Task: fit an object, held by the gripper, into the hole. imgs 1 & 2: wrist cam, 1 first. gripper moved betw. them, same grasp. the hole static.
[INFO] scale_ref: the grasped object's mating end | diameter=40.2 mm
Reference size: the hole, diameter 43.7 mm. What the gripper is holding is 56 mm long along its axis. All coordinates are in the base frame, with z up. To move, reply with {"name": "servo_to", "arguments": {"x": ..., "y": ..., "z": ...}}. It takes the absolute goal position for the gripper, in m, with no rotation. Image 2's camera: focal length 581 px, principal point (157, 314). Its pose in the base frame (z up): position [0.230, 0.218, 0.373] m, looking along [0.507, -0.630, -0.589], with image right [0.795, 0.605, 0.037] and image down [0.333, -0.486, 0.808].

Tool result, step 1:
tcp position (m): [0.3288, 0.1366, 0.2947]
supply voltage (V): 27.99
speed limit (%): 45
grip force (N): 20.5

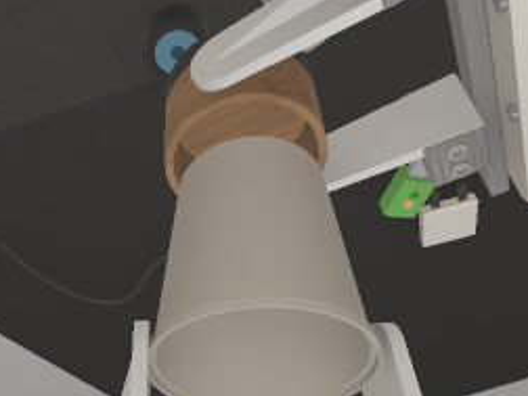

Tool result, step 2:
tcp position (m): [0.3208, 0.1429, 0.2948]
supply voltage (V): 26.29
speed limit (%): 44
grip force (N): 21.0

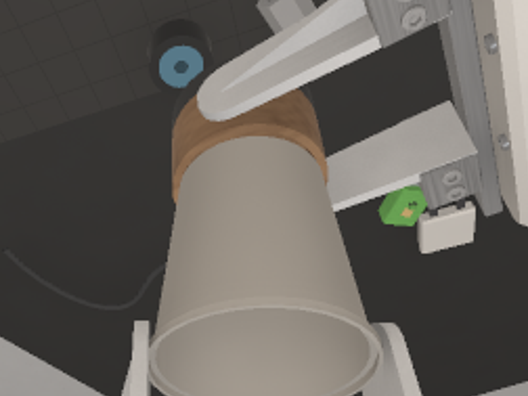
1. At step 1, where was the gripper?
[0.3288, 0.1366, 0.2947]
